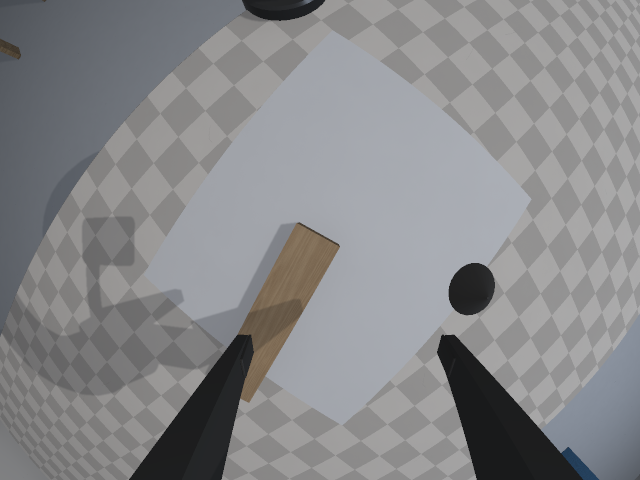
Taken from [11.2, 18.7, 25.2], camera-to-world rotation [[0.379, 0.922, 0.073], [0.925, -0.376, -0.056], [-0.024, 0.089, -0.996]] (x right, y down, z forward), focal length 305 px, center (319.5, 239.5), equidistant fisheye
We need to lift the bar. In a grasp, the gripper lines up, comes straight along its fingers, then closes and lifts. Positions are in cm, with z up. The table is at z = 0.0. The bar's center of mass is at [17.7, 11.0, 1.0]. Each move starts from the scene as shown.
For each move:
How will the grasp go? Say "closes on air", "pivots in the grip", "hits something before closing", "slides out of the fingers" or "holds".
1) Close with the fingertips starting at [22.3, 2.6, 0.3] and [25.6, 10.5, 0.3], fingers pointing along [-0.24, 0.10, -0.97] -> slides out of the fingers
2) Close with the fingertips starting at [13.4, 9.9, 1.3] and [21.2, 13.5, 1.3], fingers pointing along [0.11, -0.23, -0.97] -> holds
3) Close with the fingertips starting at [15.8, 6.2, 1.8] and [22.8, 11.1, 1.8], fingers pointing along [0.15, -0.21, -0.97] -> holds
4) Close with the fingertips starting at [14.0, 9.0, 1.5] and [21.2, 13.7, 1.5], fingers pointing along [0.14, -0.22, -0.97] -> holds
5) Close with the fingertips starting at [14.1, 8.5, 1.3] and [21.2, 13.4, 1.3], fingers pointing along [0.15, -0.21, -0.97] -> holds
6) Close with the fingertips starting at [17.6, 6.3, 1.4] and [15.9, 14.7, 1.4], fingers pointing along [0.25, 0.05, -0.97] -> hits something before closing
